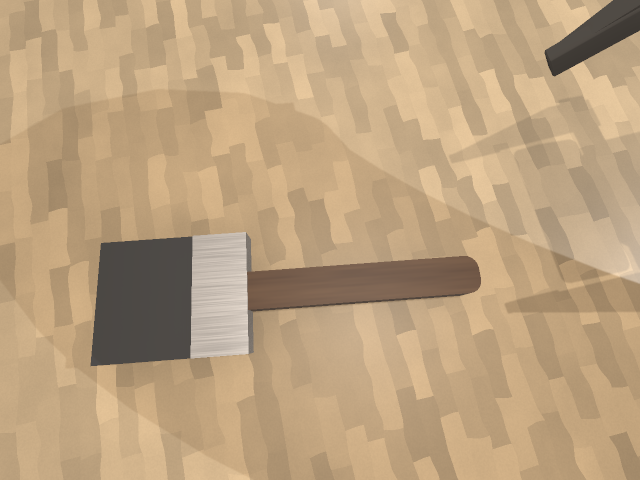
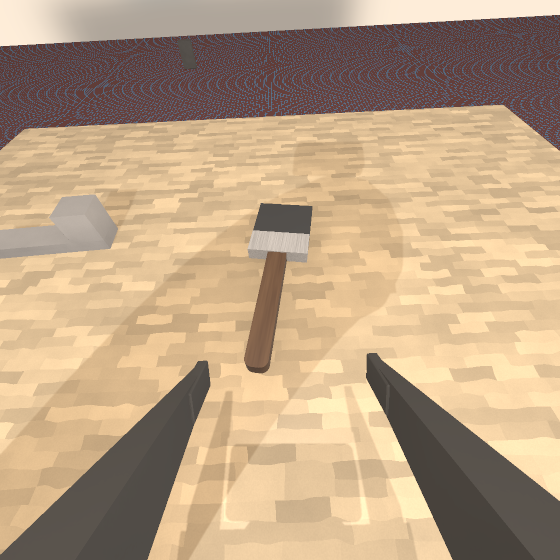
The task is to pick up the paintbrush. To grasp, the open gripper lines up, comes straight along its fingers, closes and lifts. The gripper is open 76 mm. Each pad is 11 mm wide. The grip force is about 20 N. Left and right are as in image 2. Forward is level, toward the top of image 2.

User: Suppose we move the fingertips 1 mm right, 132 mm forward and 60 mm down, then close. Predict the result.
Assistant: It's held firmly, and lifts cleanly.

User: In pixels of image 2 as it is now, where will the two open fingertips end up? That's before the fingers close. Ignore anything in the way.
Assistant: (247, 254) and (327, 250)

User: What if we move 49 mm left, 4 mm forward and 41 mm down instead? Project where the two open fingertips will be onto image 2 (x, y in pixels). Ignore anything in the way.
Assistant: (148, 388) and (271, 383)

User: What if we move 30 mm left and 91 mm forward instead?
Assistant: (186, 241) and (296, 235)
